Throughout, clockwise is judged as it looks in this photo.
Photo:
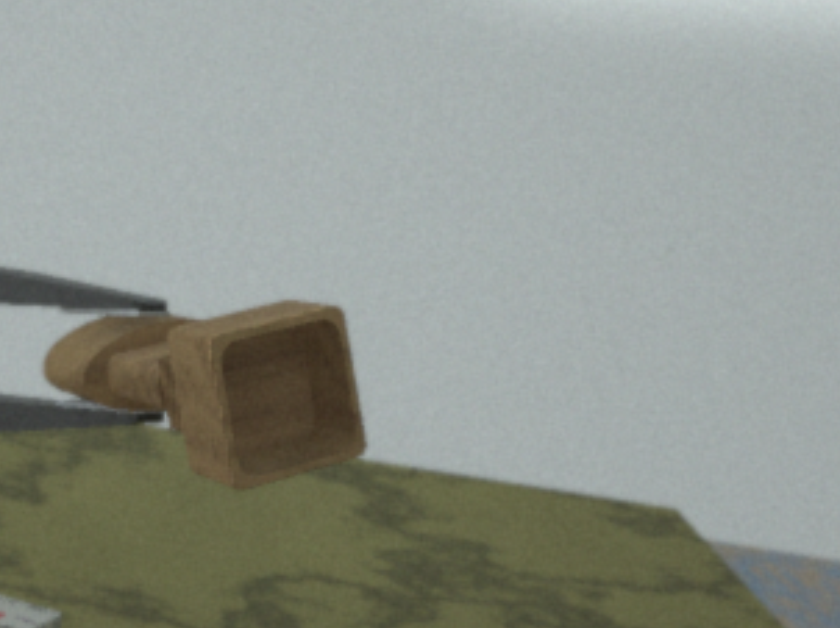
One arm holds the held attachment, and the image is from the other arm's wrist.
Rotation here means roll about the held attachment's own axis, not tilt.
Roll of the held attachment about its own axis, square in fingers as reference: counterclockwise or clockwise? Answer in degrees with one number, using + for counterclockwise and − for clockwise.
14
